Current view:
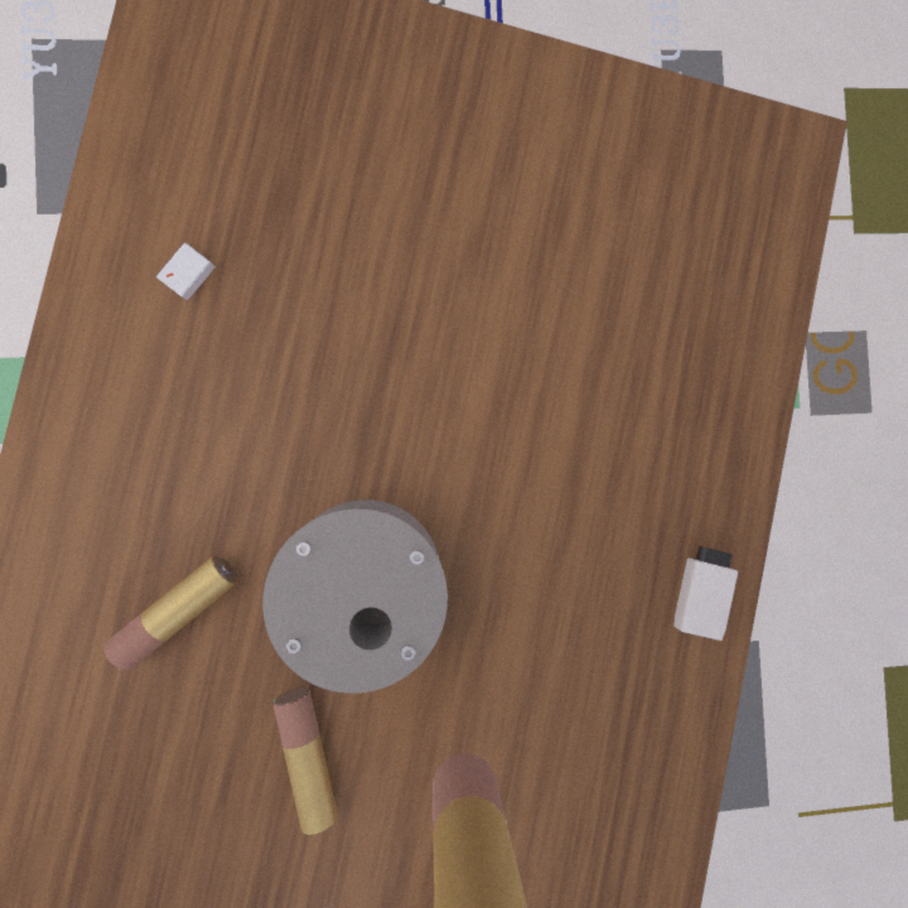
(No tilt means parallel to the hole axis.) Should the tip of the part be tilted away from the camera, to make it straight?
No

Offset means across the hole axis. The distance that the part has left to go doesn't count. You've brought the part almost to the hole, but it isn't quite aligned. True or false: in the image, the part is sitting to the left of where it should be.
False

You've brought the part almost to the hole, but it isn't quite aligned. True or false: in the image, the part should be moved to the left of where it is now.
True

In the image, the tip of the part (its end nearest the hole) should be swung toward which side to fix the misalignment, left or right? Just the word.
left

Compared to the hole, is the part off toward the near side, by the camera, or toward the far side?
Toward the far side, 18 mm.
